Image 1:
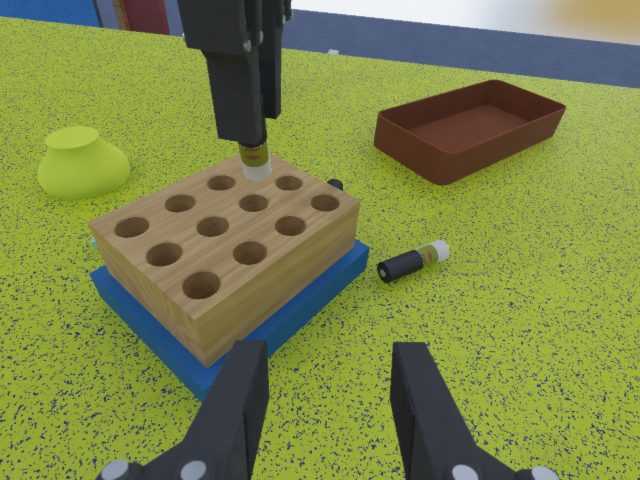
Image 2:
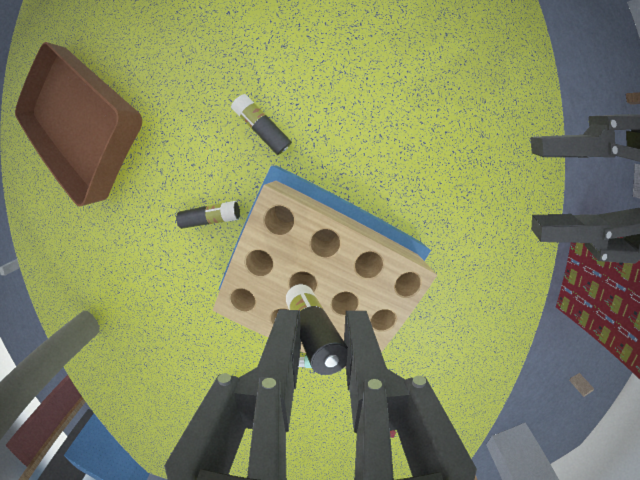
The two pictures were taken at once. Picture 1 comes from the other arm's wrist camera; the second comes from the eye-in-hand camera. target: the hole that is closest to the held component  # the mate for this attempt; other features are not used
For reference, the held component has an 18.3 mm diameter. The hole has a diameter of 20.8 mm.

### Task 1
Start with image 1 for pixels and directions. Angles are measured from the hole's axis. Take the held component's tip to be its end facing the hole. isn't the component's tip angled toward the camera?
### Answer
no
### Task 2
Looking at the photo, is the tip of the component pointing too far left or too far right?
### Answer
It's pointing too far right.
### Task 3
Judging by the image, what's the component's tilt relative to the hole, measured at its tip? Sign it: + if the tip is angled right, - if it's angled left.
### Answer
4°
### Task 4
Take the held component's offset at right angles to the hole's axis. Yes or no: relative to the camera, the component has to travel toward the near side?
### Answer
No
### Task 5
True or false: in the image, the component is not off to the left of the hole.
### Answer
True
